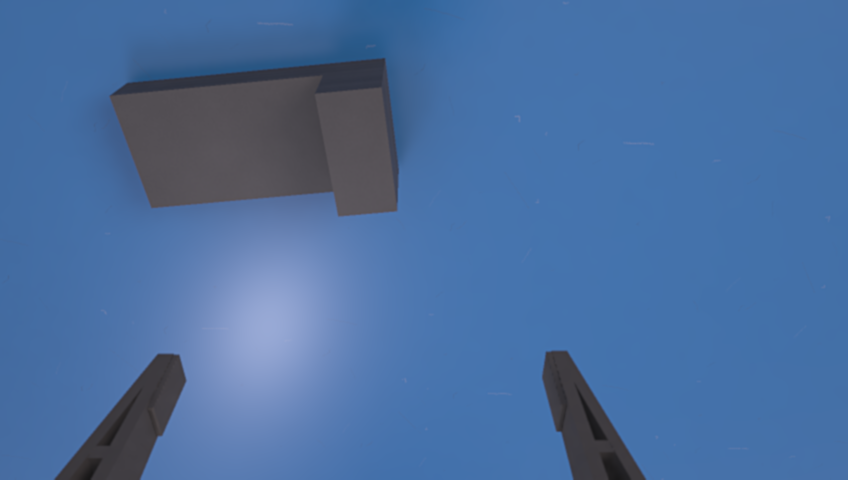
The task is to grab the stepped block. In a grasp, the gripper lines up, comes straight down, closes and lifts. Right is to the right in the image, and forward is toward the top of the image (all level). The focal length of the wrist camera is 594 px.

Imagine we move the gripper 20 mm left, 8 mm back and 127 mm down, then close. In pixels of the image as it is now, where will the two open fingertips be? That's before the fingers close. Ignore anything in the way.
[239, 161] and [432, 161]

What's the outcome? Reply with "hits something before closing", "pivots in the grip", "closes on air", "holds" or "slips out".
holds
